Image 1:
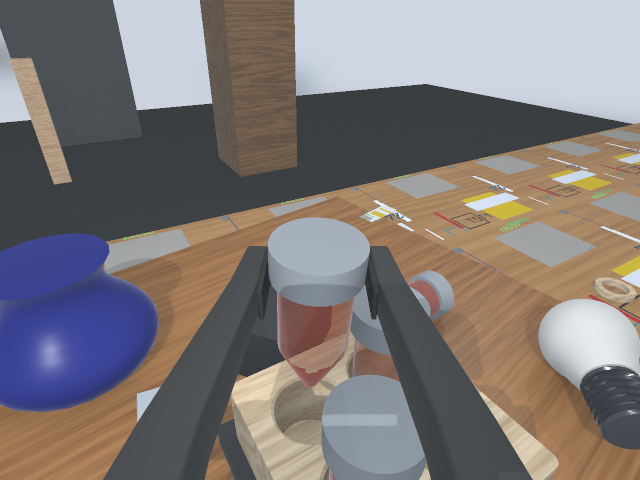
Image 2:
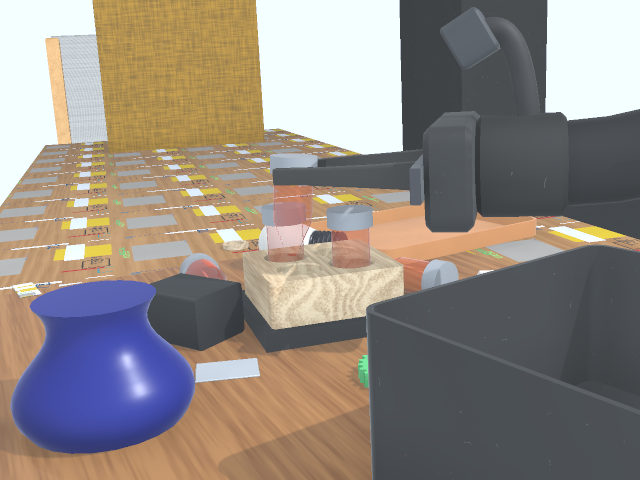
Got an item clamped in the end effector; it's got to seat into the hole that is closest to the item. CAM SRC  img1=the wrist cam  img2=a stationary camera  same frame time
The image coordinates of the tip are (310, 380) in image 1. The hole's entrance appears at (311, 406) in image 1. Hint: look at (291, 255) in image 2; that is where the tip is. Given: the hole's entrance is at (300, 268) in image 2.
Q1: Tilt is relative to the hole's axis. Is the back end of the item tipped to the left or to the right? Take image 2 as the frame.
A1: right
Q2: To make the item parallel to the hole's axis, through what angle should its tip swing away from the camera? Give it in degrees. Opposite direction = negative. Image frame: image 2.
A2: 1.2
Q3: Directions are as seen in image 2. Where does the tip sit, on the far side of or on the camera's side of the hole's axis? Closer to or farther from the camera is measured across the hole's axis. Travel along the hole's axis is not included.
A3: Far side
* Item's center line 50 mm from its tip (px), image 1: (316, 281)
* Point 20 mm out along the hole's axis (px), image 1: (311, 371)
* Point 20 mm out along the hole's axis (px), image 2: (298, 239)
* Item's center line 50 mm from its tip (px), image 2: (293, 179)
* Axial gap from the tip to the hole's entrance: 9.4 mm
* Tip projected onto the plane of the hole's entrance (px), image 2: (292, 268)
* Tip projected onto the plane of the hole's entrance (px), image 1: (310, 395)
